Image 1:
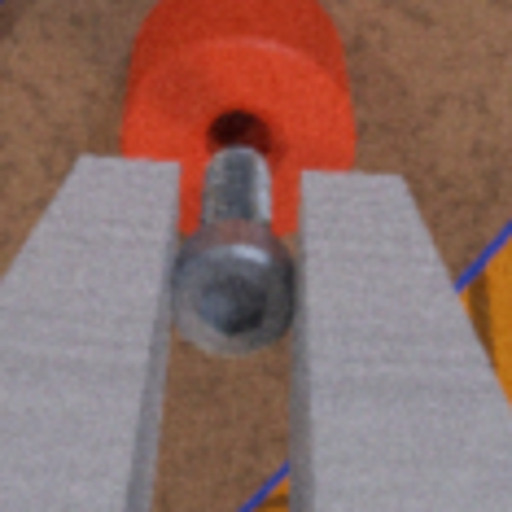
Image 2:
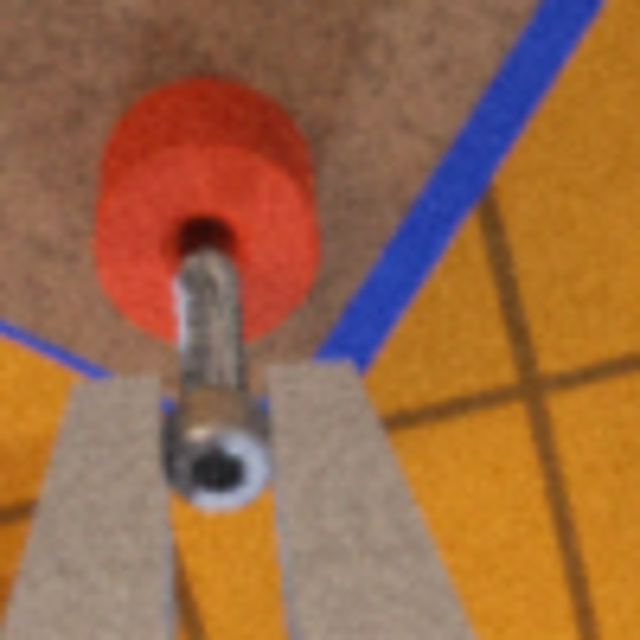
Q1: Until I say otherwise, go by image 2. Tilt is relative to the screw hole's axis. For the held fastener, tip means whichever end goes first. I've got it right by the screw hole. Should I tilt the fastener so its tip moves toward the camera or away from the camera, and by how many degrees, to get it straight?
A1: Tip away from the camera, 9°
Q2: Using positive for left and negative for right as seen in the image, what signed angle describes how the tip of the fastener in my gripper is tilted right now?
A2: 2°
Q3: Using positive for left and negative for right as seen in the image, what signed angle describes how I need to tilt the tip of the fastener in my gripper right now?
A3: -2°
